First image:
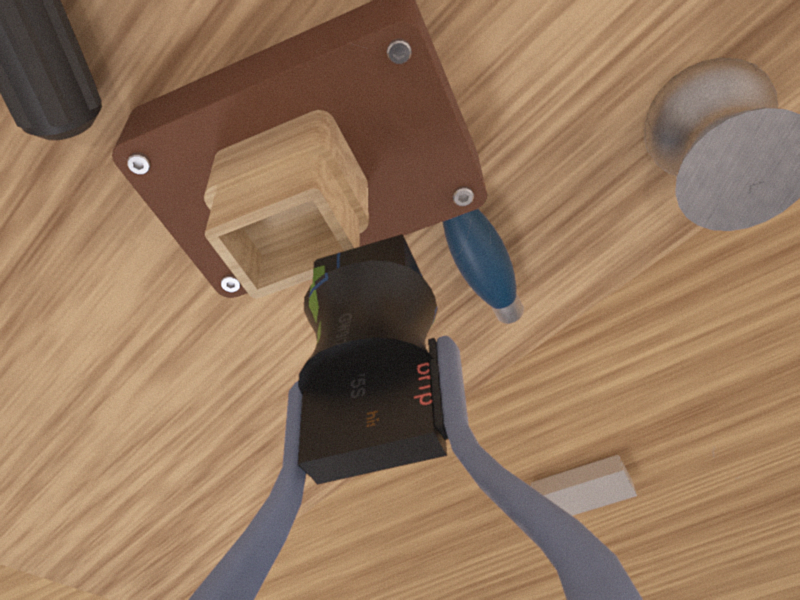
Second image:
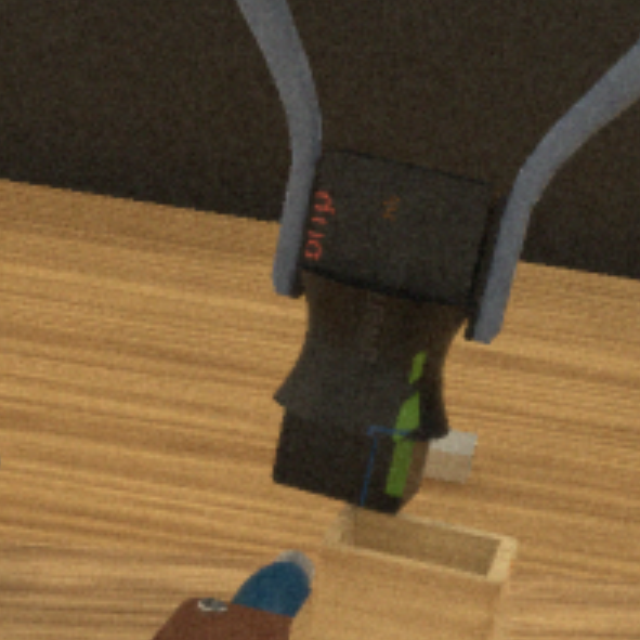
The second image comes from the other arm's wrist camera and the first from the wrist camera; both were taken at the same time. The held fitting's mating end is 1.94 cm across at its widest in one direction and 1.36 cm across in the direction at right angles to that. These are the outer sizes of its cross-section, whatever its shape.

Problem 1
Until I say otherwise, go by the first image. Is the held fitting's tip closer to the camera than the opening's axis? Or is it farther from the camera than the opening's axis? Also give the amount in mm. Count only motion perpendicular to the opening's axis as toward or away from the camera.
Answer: Farther, 3.8 mm

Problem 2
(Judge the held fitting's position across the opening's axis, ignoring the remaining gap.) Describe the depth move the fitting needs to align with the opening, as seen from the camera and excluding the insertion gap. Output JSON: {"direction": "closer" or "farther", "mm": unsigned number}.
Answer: {"direction": "closer", "mm": 3.8}

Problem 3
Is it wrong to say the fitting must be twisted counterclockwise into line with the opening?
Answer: No

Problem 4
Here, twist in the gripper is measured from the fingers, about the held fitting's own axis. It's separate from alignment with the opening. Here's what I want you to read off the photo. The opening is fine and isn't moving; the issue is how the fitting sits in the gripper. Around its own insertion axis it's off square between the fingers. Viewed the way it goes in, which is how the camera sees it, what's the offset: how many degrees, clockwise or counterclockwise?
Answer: 4 degrees clockwise

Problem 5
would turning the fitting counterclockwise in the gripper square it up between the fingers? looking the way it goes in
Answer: yes

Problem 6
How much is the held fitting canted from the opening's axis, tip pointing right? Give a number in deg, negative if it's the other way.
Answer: 0

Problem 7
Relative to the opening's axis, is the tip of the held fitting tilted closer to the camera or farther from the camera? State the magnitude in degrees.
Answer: Closer, 5°

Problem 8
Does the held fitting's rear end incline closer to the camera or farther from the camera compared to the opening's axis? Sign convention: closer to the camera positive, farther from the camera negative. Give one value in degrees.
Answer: -5
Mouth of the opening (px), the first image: (283,246)
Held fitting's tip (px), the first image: (370,268)
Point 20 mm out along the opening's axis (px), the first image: (275,313)
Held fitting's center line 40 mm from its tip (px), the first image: (372,430)
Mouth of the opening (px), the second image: (421,541)
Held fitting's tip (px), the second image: (345,489)
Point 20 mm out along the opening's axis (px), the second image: (447,402)
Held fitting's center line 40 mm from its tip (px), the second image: (405,210)
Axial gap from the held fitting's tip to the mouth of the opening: 0.9 mm
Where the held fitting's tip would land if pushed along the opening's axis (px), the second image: (344,495)
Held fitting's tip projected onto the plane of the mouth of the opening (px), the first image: (370,265)
